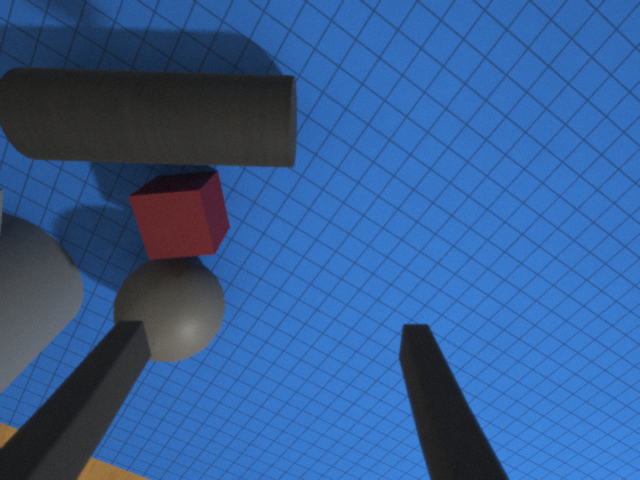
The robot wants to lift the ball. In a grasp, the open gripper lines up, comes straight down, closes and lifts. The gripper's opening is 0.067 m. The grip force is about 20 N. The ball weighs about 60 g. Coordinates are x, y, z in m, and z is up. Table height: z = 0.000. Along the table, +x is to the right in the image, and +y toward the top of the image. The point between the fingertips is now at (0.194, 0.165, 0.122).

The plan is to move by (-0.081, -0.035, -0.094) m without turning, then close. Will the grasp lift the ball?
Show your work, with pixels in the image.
Open fingertips: (84, 270) and (209, 272)
Their height above the table: 0.028 m
Way in: clear.
The fingers overlap it by 0.023 m from their tips.
They only catch its edge, so the first finger pushes it aside.
Answer: No

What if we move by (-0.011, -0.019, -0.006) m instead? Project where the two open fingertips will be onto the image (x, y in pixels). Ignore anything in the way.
(132, 373) and (354, 376)

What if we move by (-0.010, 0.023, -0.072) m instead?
(185, 176) and (348, 177)

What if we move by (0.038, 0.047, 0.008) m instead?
(277, 176) and (631, 178)

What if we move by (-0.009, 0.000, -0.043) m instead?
(171, 260) and (354, 262)

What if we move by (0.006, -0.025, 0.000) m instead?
(184, 405) and (413, 408)

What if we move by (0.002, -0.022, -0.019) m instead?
(190, 353) and (389, 355)

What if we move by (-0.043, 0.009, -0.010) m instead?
(6, 286) and (244, 289)

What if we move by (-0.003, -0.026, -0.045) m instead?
(199, 314) and (366, 316)
